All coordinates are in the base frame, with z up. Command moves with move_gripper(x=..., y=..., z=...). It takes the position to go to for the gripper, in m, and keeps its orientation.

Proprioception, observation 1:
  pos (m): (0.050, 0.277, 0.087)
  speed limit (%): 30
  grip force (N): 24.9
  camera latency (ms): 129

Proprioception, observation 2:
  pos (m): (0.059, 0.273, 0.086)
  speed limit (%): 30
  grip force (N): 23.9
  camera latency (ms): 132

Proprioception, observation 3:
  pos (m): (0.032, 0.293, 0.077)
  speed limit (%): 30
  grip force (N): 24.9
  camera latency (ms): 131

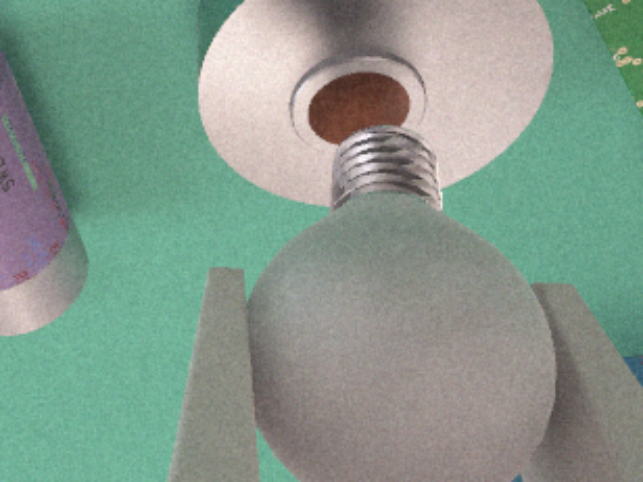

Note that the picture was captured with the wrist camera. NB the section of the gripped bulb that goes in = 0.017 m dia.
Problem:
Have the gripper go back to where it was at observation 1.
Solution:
move_gripper(x=0.050, y=0.277, z=0.087)

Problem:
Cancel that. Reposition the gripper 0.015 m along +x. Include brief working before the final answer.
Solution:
Now at (0.032, 0.293, 0.077)
Move by (0.015, 0.000, 0.000)
x: 0.032 + 0.015 = 0.047
y: 0.293 + 0.000 = 0.293
z: 0.077 + 0.000 = 0.077
Answer: move_gripper(x=0.047, y=0.293, z=0.077)

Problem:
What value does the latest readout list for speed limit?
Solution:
30%
